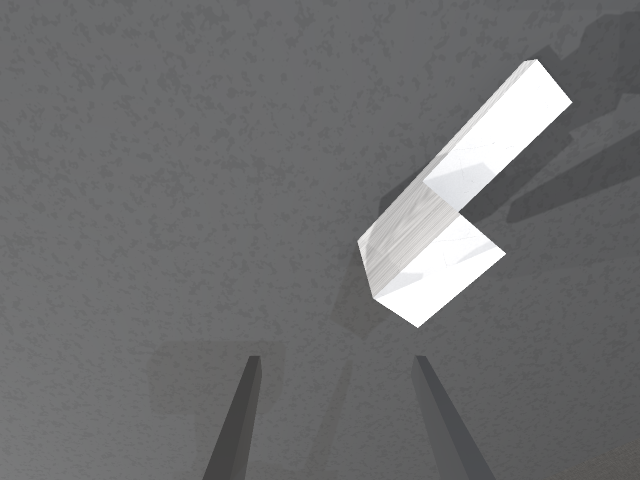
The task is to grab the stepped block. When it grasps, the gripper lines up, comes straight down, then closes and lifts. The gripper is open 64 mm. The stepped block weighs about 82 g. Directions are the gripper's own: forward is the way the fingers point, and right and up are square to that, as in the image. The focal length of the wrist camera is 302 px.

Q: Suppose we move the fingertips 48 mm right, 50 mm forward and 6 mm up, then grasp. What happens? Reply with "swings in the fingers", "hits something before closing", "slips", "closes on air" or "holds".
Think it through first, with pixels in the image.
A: Open fingertips: (360, 283) and (472, 284)
Their height above the table: 19 mm
Way in: clear.
The fingers overlap it by 36 mm from their tips.
They meet a corner or a slope.
That's too steep for friction to hold.
Answer: slips
